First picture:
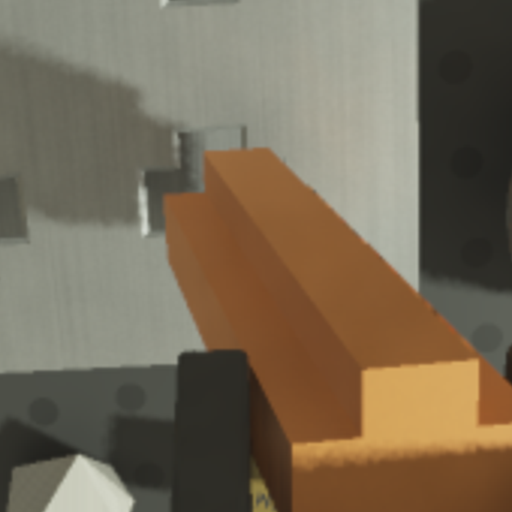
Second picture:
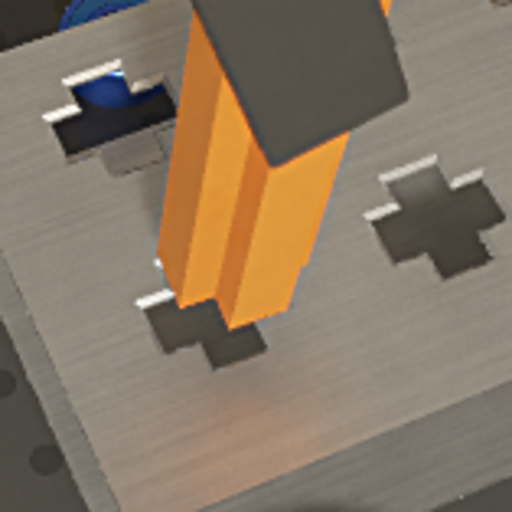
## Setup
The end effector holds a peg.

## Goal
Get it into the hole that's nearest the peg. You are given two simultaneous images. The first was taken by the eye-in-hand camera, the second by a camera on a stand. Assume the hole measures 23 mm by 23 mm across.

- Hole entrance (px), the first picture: [213, 198]
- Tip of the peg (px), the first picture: [238, 222]
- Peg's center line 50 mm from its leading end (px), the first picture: [306, 321]
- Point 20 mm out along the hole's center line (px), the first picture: [211, 234]
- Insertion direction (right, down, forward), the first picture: [0.00, -0.39, 0.92]
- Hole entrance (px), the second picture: [213, 304]
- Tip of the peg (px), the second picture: [231, 259]
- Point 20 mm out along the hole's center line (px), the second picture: [212, 241]
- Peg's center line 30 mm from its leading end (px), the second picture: [251, 175]
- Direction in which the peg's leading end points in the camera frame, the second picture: [-0.11, 0.41, 0.90]
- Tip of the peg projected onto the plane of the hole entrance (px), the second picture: [232, 321]
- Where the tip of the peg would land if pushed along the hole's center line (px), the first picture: [238, 188]

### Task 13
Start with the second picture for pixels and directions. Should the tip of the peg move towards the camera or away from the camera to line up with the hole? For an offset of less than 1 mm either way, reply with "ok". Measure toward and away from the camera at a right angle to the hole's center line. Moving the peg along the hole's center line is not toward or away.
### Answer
Away

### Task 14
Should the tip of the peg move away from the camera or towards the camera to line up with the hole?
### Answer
Away

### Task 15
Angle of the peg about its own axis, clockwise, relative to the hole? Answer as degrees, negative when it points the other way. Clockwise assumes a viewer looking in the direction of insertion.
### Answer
+2

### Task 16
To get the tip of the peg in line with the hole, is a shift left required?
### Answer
Yes

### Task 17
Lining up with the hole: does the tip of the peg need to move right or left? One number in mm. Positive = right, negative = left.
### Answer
-3.2

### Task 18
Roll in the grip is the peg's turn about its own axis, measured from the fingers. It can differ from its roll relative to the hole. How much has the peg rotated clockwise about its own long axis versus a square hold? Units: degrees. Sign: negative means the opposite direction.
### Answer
0

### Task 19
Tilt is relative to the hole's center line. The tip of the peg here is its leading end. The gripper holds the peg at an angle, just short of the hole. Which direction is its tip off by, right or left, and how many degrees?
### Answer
Left, 6 degrees

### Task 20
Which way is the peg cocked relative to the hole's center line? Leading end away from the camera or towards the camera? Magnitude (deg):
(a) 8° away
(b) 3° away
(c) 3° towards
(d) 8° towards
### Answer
a

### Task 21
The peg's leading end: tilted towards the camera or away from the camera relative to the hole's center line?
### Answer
Away
